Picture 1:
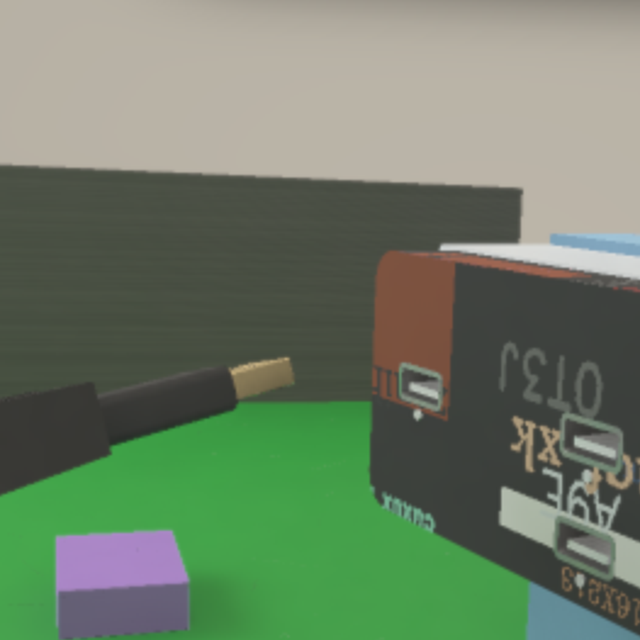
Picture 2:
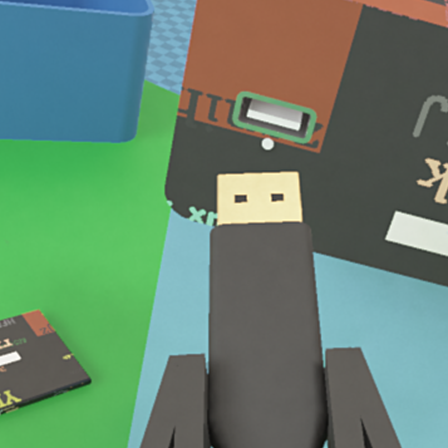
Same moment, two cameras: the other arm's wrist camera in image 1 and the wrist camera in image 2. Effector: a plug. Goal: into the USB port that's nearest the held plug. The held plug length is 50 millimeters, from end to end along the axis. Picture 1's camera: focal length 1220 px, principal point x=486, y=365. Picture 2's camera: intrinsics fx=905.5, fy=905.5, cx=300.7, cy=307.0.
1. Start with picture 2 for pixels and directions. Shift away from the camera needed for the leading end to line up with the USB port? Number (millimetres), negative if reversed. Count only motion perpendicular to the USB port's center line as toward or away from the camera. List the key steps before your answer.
Picture 2: leading end at x=258, y=184, USB port at x=274, y=117
Picture 1: leading end at x=272, y=373, USB port at x=420, y=386
Let g be the gap along the axis, d the offset away from picture 2's camera, and s the offset to the right in picture 2
s ≈ 0.3 mm
In picture 2 it looks 10.1 mm out along the axis: 0.46 g + 0.89 d = 10.1
In picture 1 it looks 24.8 mm out along the axis: 0.84 g + 0.12 d - 0.52 s = 24.8
Solving: g = 30.3 mm, d = -4.3 mm
Final answer: 4.3

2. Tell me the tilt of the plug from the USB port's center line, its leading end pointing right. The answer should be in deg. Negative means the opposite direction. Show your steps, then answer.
Leading end at x=258, y=184
30 mm back along its center line: x=264, y=337
If it were straight, that would be at x=226, y=307
The difference has a component of 45.4 px right
At about 7.92 px/mm, that's 45.4 / 7.92 = 5.7 mm
Its rear end leans asin(5.7 / 30) = 11° that way, so its leading end points left
Final answer: -11

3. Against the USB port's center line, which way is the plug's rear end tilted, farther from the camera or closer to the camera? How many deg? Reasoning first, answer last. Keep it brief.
Leading end at x=258, y=184
30 mm back along its center line: x=264, y=337
If it were straight, that would be at x=226, y=307
The difference has a component of 24.0 px farther from the camera
At about 6.04 px/mm, that's 24.0 / 6.04 = 4.0 mm
Its rear end leans asin(4.0 / 30) = 8° that way, so its leading end points closer to the camera
Final answer: 8 deg farther

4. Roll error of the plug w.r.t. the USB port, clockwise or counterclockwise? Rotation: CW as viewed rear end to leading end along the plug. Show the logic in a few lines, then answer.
Across its leading end, its midline runs from x=218, y=185 to x=298, y=182
Matched to the USB port, that would run from x=219, y=178 to x=297, y=189
So it's rolled about 13° counterclockwise
Final answer: Counterclockwise
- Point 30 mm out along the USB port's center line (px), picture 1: x=271, y=397
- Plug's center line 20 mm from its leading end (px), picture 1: x=170, y=401
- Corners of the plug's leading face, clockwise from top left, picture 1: x=249, y=363, x=289, y=357, x=296, y=383, x=255, y=389
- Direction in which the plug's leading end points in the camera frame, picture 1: [0.68, -0.22, 0.70]
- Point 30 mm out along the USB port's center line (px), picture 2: x=250, y=206
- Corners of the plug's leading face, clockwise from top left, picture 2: x=217, y=173, x=298, y=171, x=298, y=194, x=219, y=196
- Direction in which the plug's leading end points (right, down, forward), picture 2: [-0.06, -0.75, 0.66]
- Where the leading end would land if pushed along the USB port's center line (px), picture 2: x=281, y=96
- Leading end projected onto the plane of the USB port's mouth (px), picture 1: x=421, y=363

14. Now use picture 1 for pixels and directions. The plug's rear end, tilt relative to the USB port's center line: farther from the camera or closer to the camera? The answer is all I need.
Closer
